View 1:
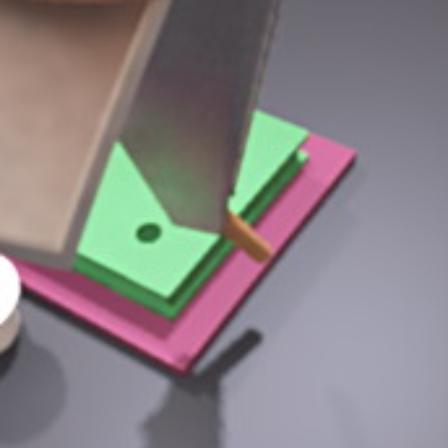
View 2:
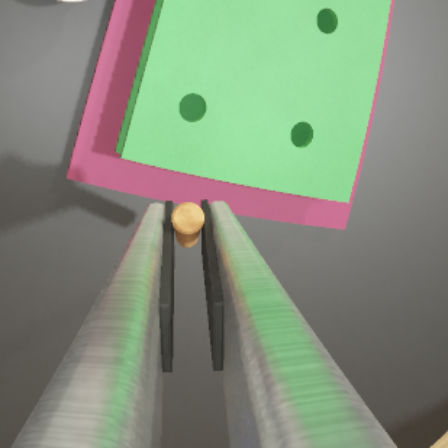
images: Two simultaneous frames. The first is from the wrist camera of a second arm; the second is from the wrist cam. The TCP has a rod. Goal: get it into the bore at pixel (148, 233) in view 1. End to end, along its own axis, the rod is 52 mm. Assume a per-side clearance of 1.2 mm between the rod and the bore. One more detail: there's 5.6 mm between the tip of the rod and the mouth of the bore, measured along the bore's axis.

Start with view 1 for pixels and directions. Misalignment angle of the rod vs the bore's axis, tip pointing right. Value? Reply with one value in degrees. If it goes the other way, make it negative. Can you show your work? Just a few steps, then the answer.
Tip at (263, 254)
10 mm back along its center line: (246, 239)
If it were straight, that would be at (262, 232)
The difference has a component of 16.6 px left
At about 3.57 px/mm, that's 16.6 / 3.57 = 4.6 mm
Its tail end leans asin(4.6 / 10) = 27° that way, so its tip points right
Final answer: +27
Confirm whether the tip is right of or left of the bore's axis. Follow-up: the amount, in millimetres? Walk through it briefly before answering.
Tip at (263, 254), bore at (148, 233)
Gap along the axis ≈ 5.6 mm
Pushed straight in, it lands at (263, 266)
Its miss has a component of 109.5 px right
Scale that way ≈ 3.32 px/mm
Offset = 109.5 / 3.32 = 33.0 mm
Final answer: Right, 33.0 mm
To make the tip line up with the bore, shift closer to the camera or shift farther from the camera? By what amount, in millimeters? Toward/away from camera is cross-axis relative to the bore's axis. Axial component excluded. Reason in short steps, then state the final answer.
View 1: tip at (263, 254), bore at (148, 233)
View 2: tip at (187, 236), bore at (192, 107)
Let g be the gap along the axis, d the offset away from view 1's camera, and s the offset to the right in view 1
s ≈ 33.0 mm
In view 1 it looks -13.2 mm out along the axis: 0.66 g + 0.75 d - 0.07 s = -13.2
In view 2 it looks 37.8 mm across the axis (down is positive): -0.63 d + 0.78 s = 37.8
Solving: g = 5.3 mm, d = -19.1 mm
Final answer: Farther, 19.1 mm
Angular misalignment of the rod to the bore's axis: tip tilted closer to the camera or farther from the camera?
Farther
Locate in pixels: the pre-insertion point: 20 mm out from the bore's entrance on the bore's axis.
(139, 189)
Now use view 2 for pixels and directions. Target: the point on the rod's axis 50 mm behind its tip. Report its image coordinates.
(187, 218)
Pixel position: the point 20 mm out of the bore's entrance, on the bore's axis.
(215, 112)
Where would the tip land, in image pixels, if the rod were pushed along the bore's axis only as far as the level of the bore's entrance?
(181, 231)
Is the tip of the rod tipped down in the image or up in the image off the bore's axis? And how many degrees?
Down, 23°
